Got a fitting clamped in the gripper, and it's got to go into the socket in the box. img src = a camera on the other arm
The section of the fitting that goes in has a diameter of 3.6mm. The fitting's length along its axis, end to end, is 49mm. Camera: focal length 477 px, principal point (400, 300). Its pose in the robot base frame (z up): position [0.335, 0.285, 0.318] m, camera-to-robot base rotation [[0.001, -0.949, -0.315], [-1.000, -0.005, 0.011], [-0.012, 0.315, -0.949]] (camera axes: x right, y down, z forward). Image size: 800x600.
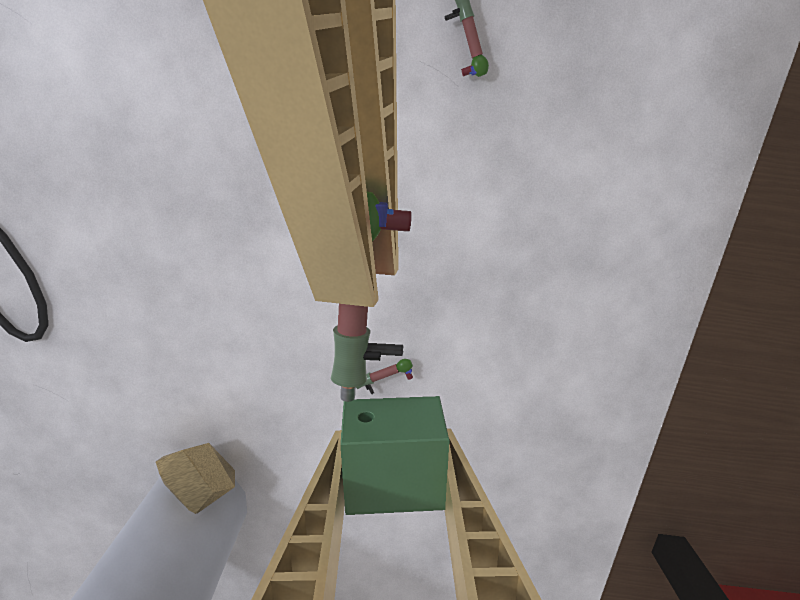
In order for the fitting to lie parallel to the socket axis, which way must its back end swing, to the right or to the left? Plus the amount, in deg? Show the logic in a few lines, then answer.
Tip at (347, 397)
20 mm back along its center line: (352, 321)
If it were straight, that would be at (343, 325)
The difference has a component of 9.3 px to the right
At about 4.46 px/mm, that's 9.3 / 4.46 = 2.1 mm
Its back end leans asin(2.1 / 20) = 6° that way, so its tip points to the left
So: 6° left
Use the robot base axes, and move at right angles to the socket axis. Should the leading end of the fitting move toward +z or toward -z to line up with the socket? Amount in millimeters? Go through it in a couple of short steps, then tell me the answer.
Move to the right ≈ 4.2 mm, along [0.02, -0.99, -0.12]
Move further from the camera ≈ -2.0 mm, along [0.13, 0.13, -0.98]
z: 4.2 × -0.12 + -2.0 × -0.98 = 1.5 mm
So: 1.5 mm +z
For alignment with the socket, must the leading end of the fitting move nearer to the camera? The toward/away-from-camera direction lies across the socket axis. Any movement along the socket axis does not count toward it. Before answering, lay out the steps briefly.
Tip at (347, 397), socket at (365, 416)
Gap along the axis ≈ 4.5 mm
Pushed straight in, it lands at (348, 412)
Its miss has a component of 5.3 px further from the camera
Scale that way ≈ 2.66 px/mm
Offset = 5.3 / 2.66 = 2.0 mm
So: Yes
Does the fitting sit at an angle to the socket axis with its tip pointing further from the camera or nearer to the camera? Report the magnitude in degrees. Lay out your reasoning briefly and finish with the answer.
If it were straight, the fitting would be seen about 53° from end-on
It's seen about 59° from end-on
Its back end leans 59 - 53 = 6° further from the camera, so its tip points nearer to the camera
So: 6° nearer
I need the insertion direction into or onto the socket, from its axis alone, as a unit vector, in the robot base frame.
[-0.99, 0.00, -0.13]
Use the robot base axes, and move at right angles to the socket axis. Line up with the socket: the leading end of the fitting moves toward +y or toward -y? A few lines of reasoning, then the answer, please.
Move to the right ≈ 4.2 mm, along [0.02, -0.99, -0.12]
Move further from the camera ≈ -2.0 mm, along [0.13, 0.13, -0.98]
y: 4.2 × -0.99 + -2.0 × 0.13 = -4.4 mm
So: -y
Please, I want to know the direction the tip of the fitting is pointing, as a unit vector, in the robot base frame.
[-1.00, 0.09, -0.02]
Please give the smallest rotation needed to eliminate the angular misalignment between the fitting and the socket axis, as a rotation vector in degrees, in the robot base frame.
[-1, -7, 5]
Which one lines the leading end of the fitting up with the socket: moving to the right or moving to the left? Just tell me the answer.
Right
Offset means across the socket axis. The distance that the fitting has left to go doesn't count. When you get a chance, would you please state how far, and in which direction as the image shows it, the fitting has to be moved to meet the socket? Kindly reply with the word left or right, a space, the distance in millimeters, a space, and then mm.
right 4.2 mm
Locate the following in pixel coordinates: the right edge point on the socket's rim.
(373, 416)
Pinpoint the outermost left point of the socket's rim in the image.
(358, 417)
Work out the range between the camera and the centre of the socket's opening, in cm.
11.9 cm
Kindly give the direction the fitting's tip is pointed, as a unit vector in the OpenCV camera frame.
[-0.09, 0.94, 0.33]
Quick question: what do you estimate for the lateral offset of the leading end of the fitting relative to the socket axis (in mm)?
4.6
